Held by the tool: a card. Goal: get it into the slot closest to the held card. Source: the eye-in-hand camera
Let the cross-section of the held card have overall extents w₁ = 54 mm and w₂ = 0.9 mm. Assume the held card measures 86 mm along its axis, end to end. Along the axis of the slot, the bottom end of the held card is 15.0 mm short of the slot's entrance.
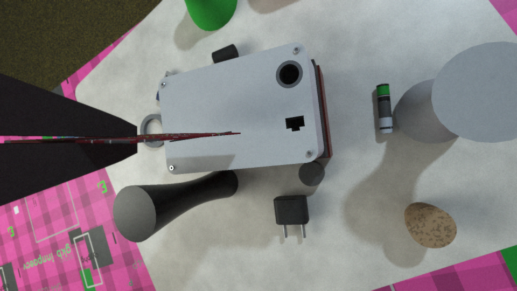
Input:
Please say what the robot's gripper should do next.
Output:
Tilt the card's back end 3.0 deg up in the image and 3.8 deg away from the camera, pivoting on its tip. Turn it 7.2 deg counterclockwise, as seen from its back end. Move the card 2 mm down in the image and 13 mm away from the camera. Then slide it straight in.
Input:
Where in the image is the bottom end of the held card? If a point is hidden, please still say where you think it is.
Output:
[202, 133]
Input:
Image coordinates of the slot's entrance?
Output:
[198, 136]
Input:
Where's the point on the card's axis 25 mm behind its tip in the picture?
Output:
[179, 135]
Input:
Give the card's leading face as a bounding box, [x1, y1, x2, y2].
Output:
[169, 132, 238, 134]
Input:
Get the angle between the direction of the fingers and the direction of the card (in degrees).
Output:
4.8 deg
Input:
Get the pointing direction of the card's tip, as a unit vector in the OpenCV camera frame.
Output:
[0.28, -0.08, 0.96]
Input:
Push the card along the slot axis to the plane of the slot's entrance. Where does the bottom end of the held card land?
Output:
[214, 134]
